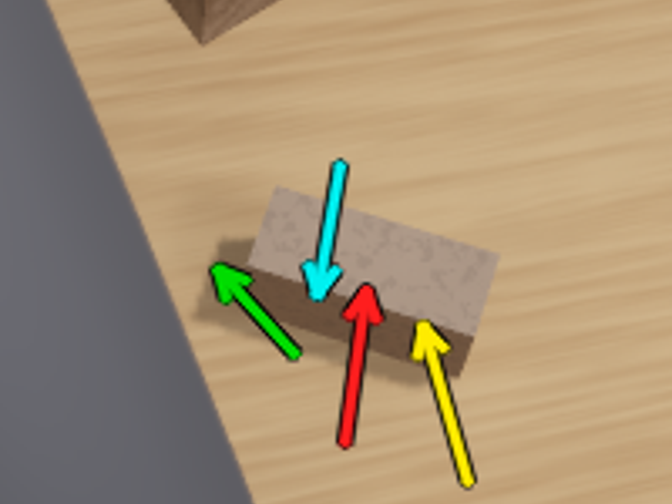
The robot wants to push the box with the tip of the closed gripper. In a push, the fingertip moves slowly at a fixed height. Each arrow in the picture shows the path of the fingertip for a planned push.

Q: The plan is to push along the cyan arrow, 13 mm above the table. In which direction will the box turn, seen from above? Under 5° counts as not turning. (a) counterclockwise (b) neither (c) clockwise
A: a
